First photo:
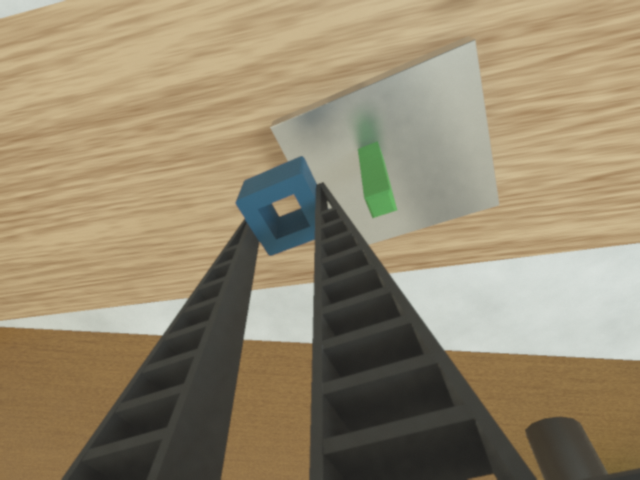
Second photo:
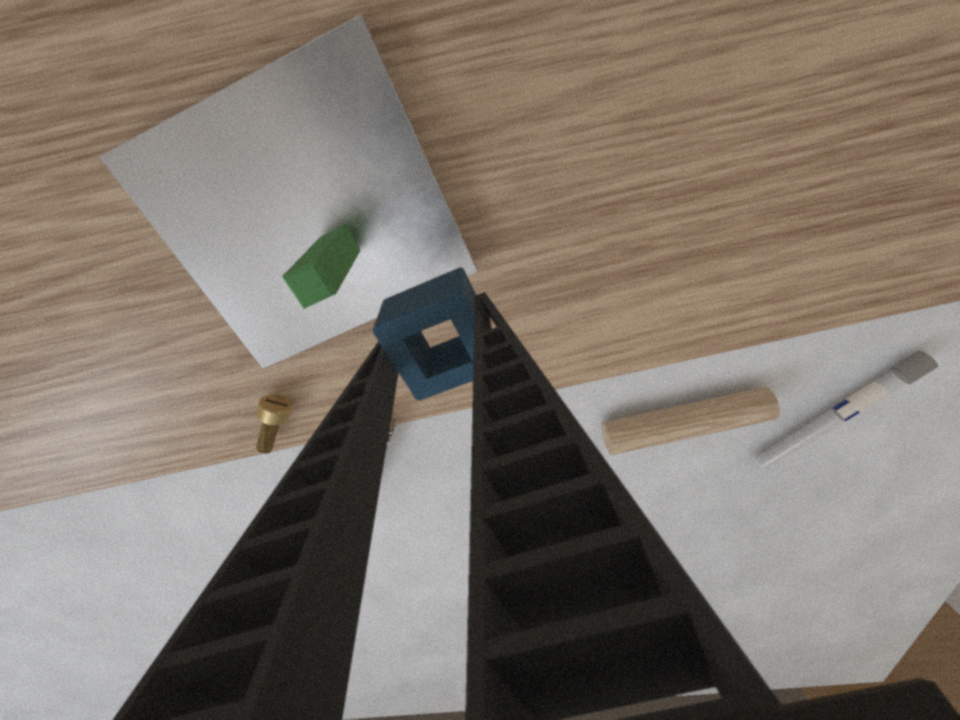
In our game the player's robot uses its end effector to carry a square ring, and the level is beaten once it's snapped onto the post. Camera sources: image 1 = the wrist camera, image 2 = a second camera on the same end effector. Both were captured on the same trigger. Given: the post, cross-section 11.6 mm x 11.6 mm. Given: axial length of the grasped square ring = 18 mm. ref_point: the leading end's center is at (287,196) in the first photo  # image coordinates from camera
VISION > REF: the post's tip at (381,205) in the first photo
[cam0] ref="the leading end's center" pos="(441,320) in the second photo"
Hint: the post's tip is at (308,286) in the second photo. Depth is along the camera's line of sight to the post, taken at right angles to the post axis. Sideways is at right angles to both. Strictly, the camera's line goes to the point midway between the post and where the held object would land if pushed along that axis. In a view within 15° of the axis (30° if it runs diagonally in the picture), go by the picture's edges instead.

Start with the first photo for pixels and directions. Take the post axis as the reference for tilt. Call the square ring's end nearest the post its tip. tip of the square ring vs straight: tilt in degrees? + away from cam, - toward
+5°
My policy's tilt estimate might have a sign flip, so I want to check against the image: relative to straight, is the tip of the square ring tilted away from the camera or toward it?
The tip is tilted away from the camera.
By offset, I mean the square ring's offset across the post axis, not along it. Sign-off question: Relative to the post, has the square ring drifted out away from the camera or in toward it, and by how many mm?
In toward the camera, 10.3 mm
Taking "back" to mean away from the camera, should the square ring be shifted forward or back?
back
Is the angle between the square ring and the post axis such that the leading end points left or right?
left
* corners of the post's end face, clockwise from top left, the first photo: (367,200), (388,193), (394,210), (374,217)
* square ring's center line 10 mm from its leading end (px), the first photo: (285,207)
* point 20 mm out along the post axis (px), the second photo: (289,311)
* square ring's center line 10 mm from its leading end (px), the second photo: (439,336)
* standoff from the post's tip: 0.80 cm
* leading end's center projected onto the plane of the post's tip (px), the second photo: (440,310)
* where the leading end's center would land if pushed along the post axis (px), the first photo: (289,186)
